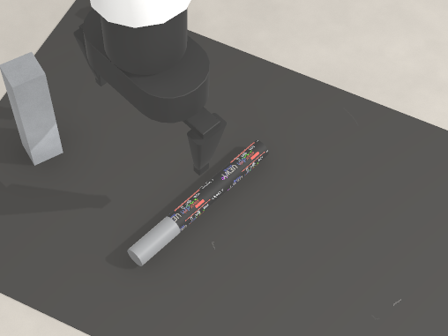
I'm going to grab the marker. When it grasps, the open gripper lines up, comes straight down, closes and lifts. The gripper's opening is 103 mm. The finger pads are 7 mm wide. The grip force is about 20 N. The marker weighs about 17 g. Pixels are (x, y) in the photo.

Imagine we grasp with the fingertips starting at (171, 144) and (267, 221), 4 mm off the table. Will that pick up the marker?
Yes.
